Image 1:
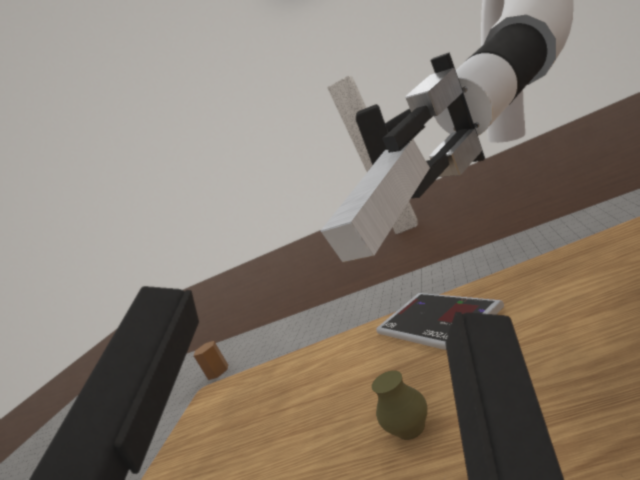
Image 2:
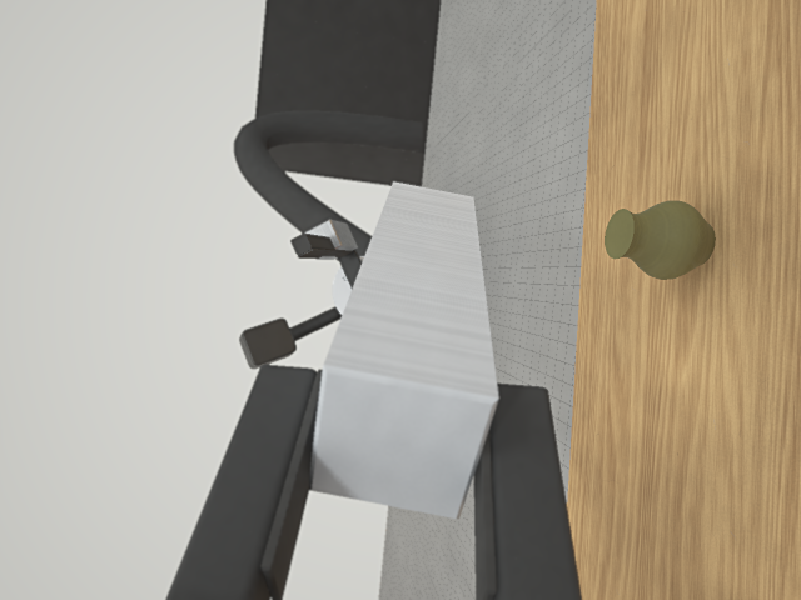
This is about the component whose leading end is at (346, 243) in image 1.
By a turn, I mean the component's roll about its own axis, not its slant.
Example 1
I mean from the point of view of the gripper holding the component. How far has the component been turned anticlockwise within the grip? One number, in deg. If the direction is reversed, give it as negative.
-8
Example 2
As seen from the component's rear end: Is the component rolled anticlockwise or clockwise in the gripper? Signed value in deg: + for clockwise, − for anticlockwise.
8
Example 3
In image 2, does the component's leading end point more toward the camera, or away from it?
away
